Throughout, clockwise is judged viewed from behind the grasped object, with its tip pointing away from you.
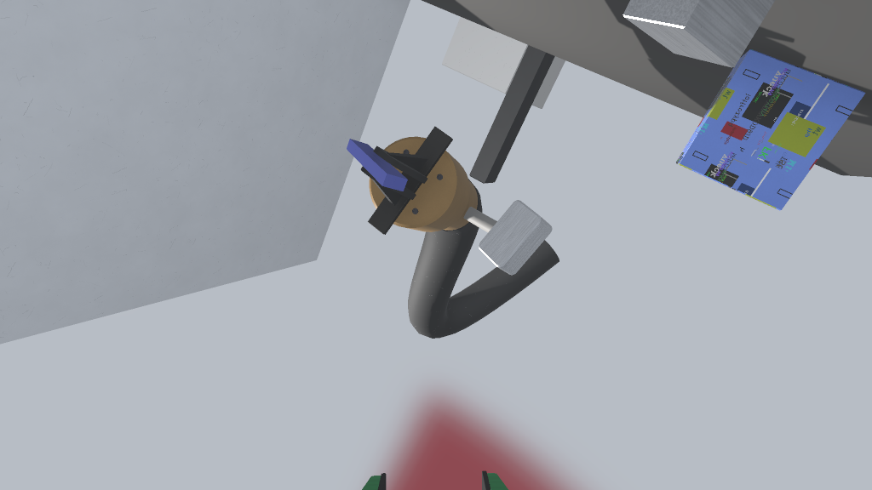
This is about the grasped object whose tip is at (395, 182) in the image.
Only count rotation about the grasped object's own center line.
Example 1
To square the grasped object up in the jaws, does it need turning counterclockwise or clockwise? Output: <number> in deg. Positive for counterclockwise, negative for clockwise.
16
